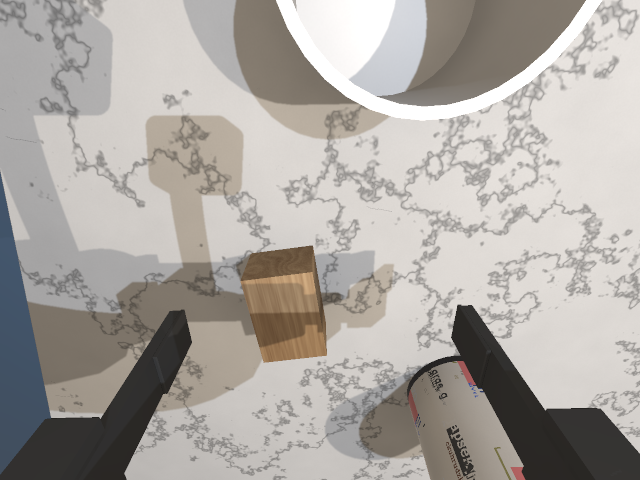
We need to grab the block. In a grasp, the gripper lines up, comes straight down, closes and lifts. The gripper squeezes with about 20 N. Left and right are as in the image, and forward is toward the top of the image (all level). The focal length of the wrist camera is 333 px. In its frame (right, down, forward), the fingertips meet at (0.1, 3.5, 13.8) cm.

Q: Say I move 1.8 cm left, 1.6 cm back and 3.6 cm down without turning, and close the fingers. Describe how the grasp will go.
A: It's held firmly, and lifts cleanly.

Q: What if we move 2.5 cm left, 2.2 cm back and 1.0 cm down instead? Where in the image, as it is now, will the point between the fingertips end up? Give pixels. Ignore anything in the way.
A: (267, 346)

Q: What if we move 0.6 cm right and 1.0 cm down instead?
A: (335, 308)
